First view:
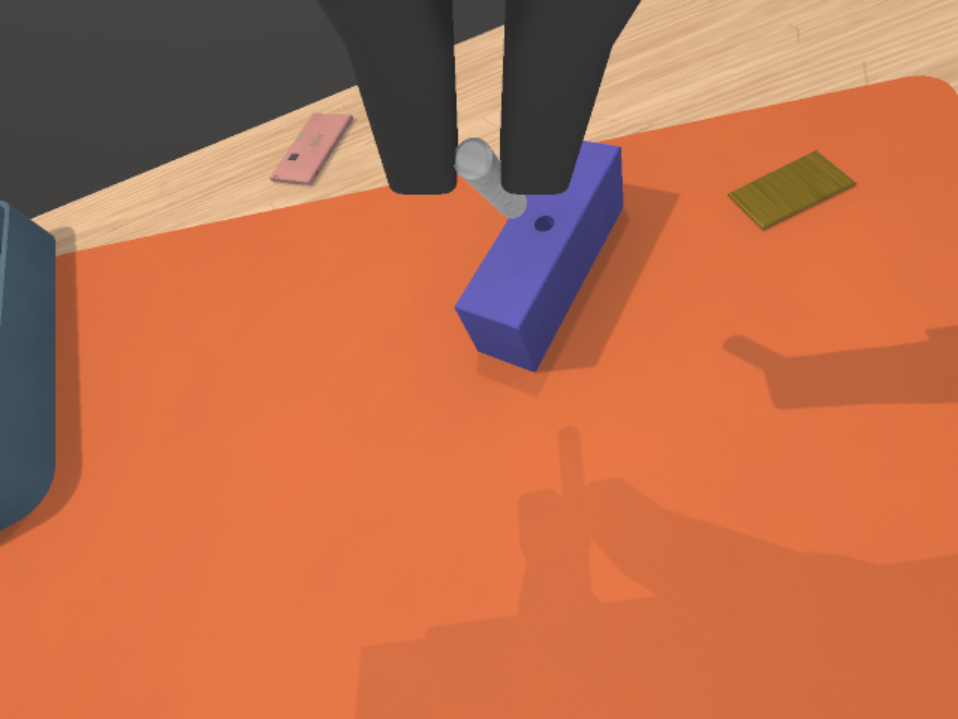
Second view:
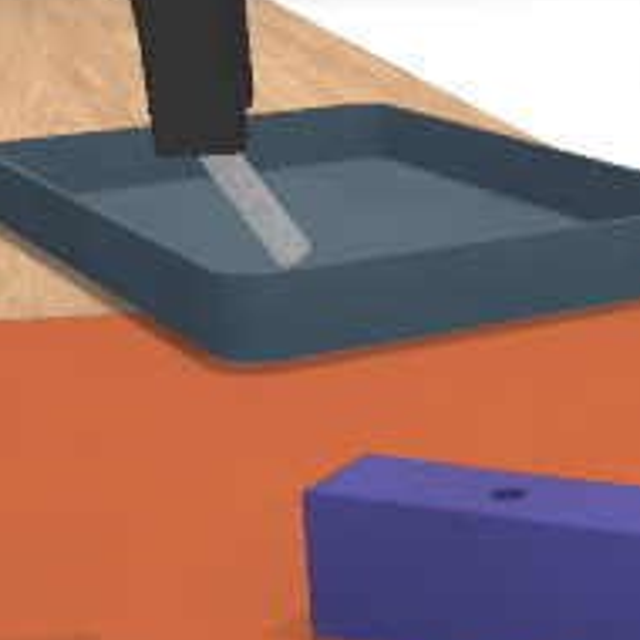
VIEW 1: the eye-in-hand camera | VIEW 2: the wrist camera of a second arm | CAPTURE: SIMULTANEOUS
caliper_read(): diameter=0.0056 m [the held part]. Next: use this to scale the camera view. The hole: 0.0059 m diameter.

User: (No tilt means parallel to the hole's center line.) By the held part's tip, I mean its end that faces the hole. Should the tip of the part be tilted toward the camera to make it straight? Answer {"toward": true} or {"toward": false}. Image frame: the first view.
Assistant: {"toward": true}
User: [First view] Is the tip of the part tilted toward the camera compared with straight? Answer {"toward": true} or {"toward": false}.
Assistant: {"toward": false}
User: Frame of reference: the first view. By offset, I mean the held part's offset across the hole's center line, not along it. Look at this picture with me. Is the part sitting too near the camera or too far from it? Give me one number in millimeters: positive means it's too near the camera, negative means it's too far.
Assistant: +30.7 mm
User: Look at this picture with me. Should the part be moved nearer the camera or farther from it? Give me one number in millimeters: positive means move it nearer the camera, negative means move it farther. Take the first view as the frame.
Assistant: -30.7 mm
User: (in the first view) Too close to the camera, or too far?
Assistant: Too close.
